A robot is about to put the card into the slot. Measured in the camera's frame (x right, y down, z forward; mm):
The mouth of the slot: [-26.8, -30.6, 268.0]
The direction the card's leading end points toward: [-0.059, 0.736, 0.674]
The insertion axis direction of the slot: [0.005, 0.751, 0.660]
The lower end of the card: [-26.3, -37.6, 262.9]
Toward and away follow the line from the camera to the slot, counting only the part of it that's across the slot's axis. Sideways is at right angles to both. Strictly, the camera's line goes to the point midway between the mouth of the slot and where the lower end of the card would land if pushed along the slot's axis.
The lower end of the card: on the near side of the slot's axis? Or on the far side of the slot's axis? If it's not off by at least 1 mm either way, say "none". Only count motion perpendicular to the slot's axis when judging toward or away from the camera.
none
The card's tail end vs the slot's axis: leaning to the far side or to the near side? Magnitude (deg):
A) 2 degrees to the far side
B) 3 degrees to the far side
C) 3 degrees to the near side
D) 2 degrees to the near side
D
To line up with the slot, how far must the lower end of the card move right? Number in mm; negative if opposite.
-0.7
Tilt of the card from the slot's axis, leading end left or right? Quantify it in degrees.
left, 4 degrees
